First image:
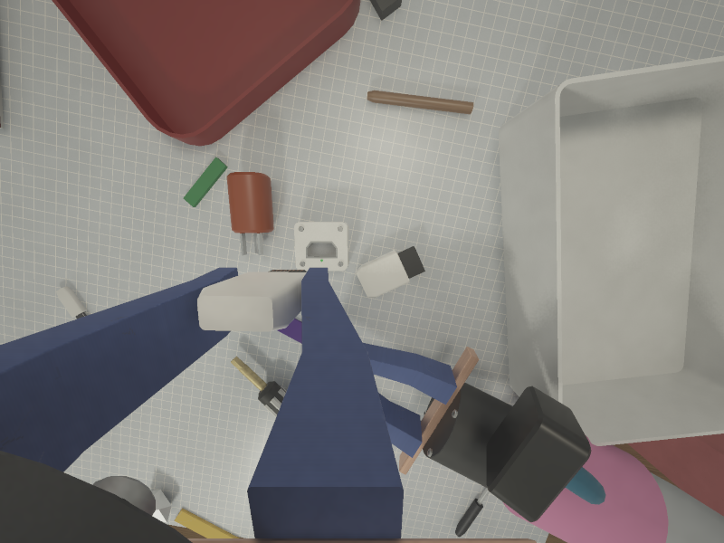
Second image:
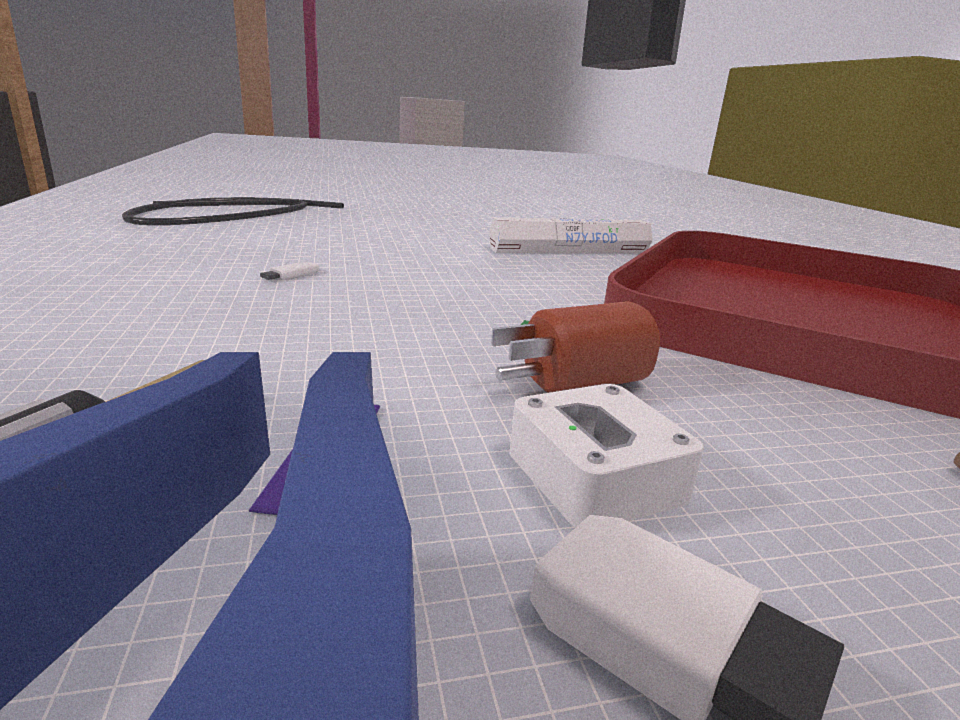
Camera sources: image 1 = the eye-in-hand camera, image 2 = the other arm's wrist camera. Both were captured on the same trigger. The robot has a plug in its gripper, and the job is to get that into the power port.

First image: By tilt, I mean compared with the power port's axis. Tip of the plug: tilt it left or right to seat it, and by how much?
Left by 3°

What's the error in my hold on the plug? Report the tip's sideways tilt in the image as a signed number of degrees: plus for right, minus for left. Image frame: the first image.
3°

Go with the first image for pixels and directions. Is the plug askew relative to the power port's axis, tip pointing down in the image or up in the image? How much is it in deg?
Down, 1 deg

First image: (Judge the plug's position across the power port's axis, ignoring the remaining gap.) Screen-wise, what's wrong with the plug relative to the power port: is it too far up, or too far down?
It's too far down on the screen.

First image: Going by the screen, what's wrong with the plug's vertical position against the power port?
It's low
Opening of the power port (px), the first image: (321, 249)
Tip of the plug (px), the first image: (289, 280)
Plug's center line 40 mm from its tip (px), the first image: (250, 304)
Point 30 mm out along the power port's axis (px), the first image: (314, 254)
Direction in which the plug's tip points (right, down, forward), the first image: [0.06, -0.16, 0.98]
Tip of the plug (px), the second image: (631, 64)
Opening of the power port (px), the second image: (598, 423)
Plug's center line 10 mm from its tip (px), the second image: (638, 9)
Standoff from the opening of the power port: 85.4 mm
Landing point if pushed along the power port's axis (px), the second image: (576, 423)
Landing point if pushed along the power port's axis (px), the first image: (319, 257)

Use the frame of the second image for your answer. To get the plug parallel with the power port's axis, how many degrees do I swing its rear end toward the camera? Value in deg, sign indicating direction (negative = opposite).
3
